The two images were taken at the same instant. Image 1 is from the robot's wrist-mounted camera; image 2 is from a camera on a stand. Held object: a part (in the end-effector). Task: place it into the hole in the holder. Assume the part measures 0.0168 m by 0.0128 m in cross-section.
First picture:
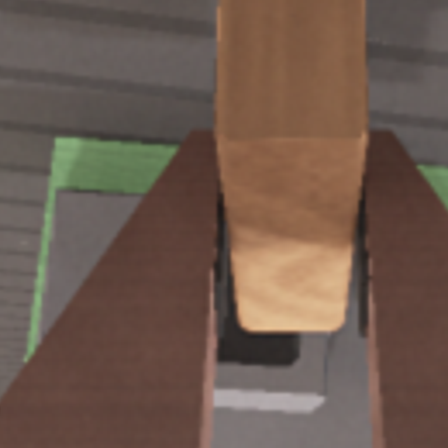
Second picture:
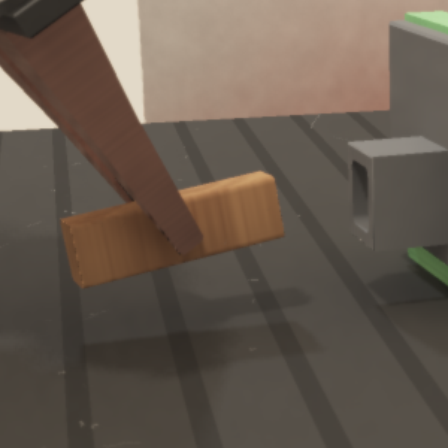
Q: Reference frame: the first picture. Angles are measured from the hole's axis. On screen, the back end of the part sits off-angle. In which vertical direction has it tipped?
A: Up
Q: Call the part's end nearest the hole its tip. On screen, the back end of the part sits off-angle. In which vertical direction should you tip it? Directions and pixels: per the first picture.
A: Down
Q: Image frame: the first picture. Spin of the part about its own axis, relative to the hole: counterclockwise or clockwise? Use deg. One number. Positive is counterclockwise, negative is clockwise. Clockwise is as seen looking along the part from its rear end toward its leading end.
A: +3
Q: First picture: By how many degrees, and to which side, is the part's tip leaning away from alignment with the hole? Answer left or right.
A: 5 degrees, right
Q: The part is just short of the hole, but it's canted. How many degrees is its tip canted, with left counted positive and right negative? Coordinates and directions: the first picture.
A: -5°
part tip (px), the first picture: (291, 263)
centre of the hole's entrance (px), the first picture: (254, 300)
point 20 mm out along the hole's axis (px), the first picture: (263, 273)
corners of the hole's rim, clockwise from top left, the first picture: (210, 234), (306, 241), (299, 368), (199, 361)
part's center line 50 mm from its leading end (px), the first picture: (291, 76)
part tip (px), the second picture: (271, 203)
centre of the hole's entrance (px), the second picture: (360, 196)
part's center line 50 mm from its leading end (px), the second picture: (89, 249)
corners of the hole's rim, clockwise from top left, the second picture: (351, 158), (367, 168), (368, 234), (353, 222)
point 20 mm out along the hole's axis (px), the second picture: (288, 202)
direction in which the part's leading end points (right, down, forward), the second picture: [0.90, -0.25, 0.35]
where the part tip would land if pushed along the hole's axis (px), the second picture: (356, 196)
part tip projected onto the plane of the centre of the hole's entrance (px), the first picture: (277, 297)
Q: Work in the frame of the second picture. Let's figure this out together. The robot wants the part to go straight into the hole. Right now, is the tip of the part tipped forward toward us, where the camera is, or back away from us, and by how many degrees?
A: Back away from us, 3 degrees.
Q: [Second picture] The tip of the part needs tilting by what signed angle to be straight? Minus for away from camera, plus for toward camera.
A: +3°
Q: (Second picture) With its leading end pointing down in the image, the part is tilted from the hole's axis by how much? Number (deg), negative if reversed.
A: -8
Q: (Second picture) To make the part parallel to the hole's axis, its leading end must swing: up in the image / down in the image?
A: down
